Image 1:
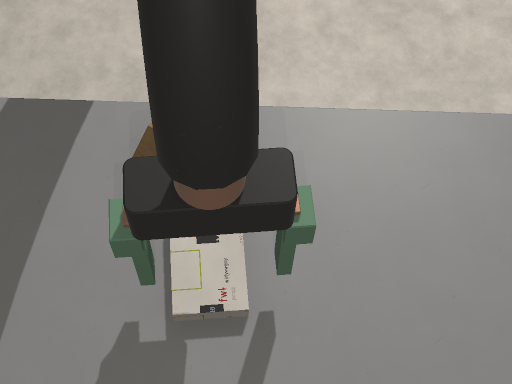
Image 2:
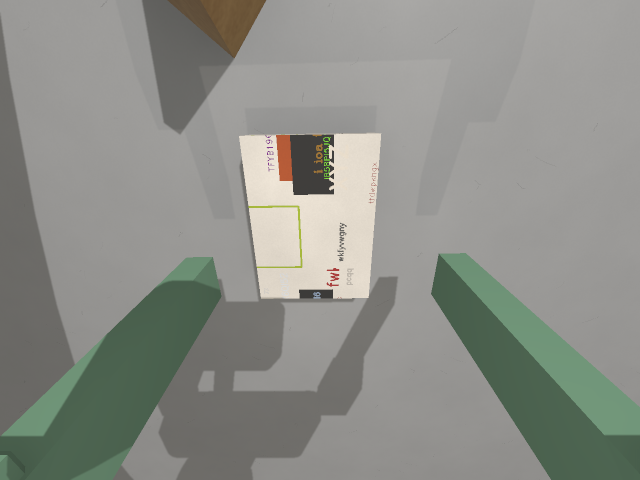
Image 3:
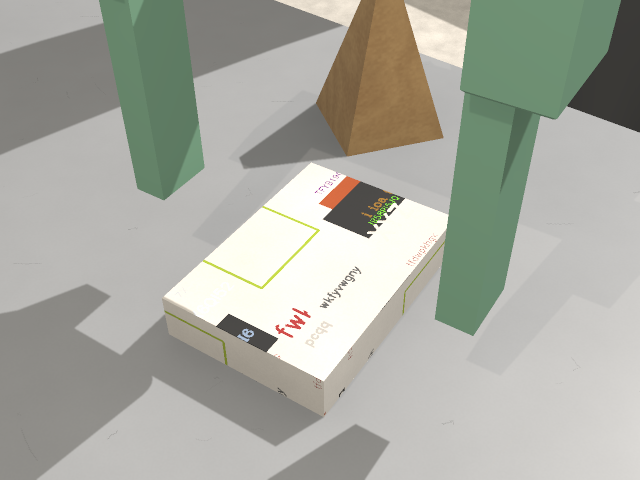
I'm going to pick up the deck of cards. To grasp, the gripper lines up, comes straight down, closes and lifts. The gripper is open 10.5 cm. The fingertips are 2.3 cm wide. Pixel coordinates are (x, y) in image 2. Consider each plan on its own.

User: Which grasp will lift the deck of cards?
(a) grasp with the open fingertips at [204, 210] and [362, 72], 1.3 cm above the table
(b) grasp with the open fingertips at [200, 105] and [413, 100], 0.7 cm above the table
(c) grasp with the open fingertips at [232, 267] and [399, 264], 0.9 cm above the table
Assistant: (c)

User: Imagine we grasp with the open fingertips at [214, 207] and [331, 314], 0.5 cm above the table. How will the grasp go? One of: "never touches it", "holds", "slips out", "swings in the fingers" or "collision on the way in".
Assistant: slips out

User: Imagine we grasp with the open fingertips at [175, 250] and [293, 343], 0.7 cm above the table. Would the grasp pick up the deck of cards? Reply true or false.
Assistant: false

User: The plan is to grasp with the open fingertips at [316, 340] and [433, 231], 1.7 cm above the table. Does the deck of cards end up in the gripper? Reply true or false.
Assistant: false

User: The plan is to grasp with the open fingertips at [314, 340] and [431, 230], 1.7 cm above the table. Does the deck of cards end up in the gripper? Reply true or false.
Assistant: false

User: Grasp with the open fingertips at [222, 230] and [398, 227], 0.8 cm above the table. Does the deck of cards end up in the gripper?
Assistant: Yes
